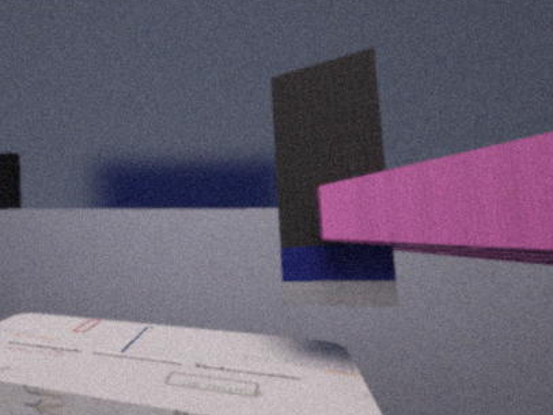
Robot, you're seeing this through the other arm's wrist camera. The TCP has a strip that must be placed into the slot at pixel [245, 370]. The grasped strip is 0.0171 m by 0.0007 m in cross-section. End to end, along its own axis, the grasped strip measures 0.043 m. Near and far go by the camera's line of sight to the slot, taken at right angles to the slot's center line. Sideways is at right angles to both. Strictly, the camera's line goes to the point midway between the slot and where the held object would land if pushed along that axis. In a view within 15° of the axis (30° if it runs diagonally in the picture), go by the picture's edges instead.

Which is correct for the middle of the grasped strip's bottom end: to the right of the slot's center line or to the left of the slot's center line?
right
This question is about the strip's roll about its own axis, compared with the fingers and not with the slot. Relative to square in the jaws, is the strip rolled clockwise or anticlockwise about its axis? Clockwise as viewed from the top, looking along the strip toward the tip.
clockwise
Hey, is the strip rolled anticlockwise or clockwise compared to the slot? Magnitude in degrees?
clockwise, 15°
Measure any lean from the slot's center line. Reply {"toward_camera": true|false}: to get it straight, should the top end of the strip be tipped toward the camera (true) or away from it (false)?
{"toward_camera": true}
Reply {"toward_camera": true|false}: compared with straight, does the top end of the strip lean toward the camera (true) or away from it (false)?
{"toward_camera": false}
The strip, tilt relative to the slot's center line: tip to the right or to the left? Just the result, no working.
right
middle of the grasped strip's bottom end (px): (337,305)
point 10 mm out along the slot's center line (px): (246,315)
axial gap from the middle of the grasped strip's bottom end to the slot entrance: 12.4 mm
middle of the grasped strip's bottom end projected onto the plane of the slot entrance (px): (335,378)
